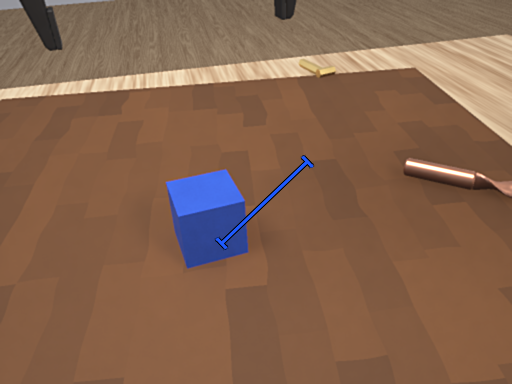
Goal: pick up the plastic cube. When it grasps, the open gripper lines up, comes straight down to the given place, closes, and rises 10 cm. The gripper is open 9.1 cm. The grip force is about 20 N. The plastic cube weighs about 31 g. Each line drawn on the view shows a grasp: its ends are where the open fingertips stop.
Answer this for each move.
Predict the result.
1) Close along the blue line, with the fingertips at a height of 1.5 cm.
A finger catches its edge, and pushes it aside.
